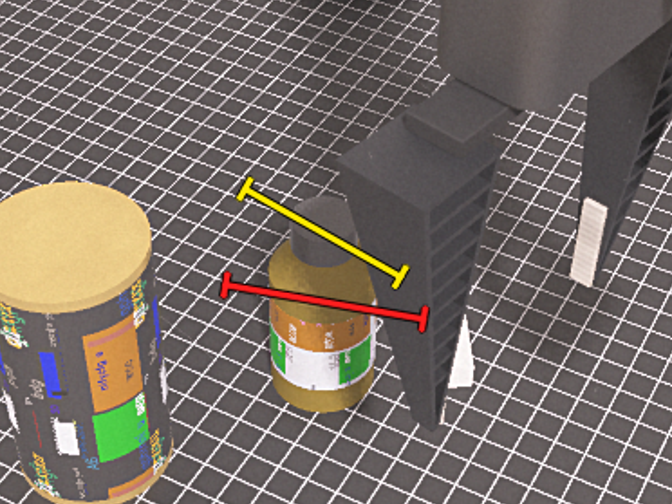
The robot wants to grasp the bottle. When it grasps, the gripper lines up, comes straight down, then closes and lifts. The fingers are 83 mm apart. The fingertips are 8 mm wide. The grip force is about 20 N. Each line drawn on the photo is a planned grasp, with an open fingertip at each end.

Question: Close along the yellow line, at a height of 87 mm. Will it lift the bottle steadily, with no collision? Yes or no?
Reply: Yes
